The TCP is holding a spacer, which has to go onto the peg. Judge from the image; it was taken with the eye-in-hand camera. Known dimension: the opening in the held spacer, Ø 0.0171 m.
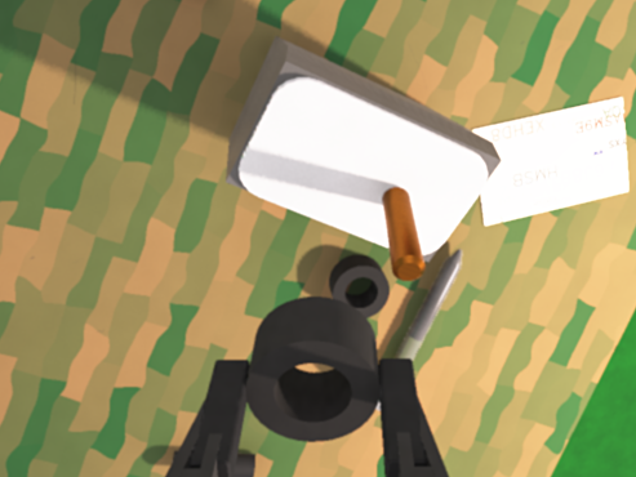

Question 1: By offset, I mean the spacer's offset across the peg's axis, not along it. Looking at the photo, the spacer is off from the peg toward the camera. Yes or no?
Yes
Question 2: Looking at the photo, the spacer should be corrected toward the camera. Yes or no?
No
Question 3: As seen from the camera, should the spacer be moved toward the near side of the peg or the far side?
far
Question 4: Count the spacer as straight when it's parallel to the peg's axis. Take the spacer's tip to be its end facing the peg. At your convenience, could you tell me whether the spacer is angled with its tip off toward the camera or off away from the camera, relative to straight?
Away
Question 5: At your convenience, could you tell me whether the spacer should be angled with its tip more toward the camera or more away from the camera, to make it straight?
Toward
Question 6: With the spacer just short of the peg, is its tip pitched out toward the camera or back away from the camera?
Back away from the camera
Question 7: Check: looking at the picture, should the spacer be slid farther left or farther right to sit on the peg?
Farther right
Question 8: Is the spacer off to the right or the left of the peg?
It's off to the left.
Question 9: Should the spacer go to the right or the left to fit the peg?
It should go to the right.
